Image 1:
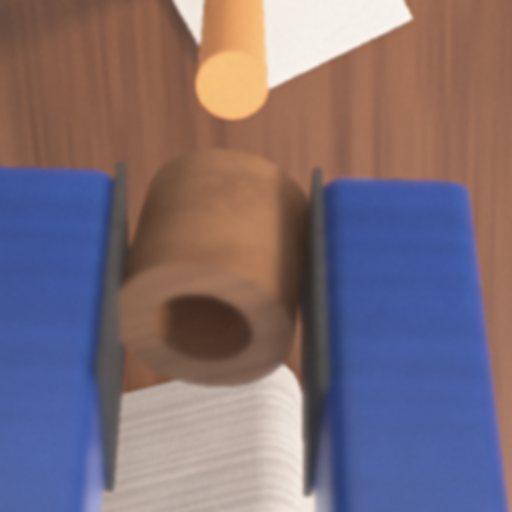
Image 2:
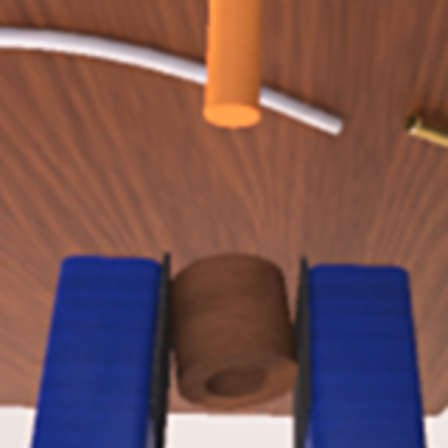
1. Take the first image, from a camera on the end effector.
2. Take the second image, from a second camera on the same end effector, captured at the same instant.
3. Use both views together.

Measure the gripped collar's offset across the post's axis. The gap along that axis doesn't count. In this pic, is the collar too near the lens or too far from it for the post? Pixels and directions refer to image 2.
Too near
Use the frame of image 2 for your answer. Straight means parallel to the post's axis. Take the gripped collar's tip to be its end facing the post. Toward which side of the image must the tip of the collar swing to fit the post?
Right
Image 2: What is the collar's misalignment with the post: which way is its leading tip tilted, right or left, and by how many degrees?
Left, 7.8 degrees
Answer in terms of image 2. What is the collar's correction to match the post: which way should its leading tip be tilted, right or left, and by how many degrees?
Right, 7.8 degrees
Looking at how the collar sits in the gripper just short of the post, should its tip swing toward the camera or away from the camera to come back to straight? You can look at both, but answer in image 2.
Its tip should swing 18.9° toward the camera.
